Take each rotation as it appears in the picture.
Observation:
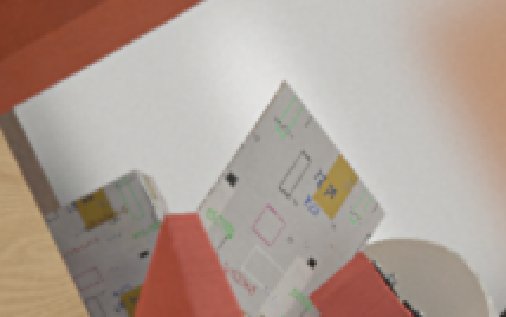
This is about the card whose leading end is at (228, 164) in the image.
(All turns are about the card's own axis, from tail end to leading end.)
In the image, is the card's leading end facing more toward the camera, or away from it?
toward
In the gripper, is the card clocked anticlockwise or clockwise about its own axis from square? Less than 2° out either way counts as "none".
anticlockwise
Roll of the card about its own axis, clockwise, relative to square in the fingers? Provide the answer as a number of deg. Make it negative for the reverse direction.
-17
